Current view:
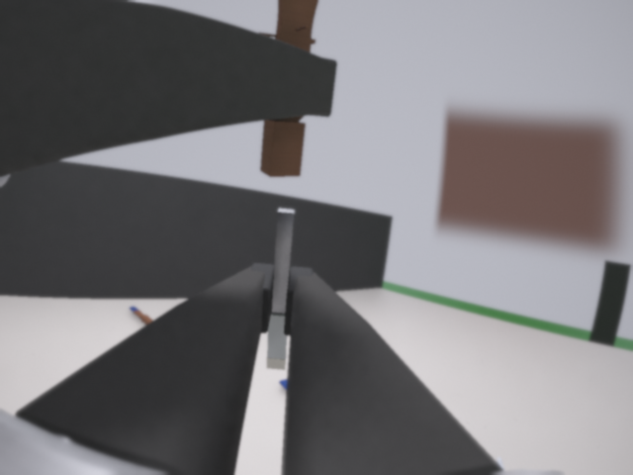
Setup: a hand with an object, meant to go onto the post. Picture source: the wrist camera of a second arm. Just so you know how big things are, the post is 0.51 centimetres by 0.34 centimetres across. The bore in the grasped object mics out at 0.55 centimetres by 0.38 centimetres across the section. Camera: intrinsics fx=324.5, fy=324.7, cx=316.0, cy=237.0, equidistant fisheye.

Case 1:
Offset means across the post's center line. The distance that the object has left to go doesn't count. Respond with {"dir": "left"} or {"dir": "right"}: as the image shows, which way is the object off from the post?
{"dir": "left"}
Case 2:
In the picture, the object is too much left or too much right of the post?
Too much left
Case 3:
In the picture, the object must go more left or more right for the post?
More right
